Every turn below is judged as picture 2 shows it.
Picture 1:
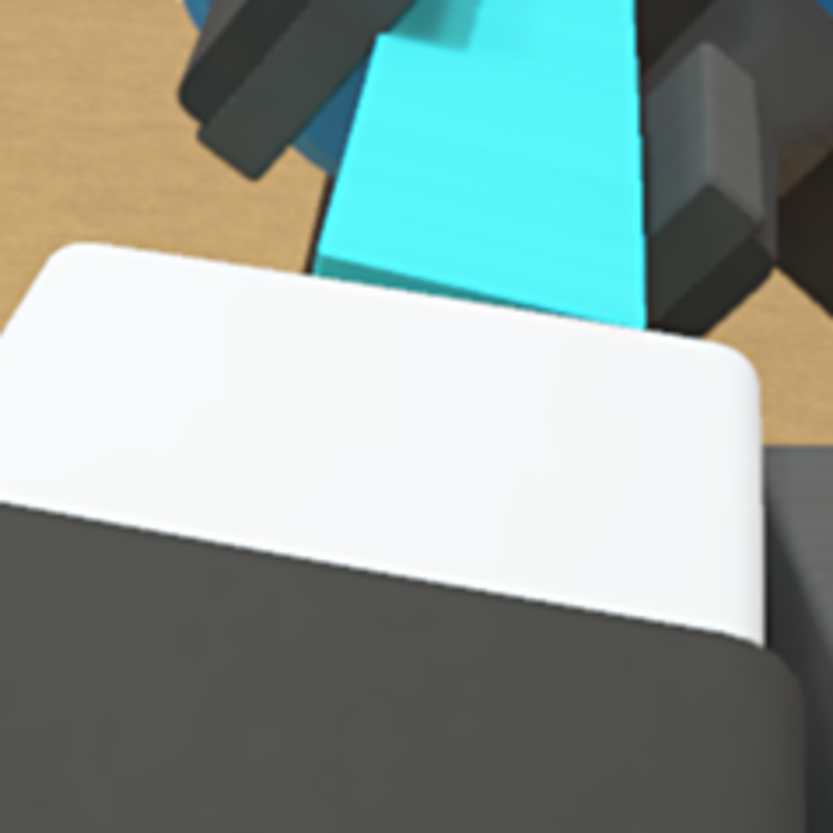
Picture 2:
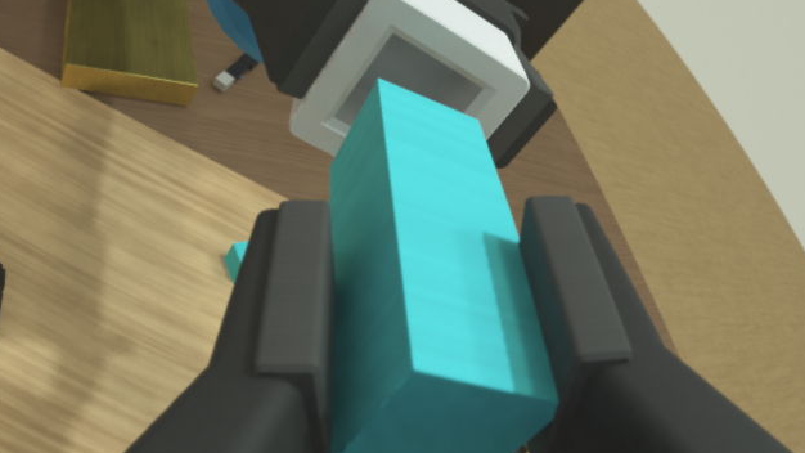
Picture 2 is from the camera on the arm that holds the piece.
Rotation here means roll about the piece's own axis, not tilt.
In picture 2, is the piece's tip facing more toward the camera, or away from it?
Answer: Away
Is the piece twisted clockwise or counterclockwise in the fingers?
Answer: Clockwise
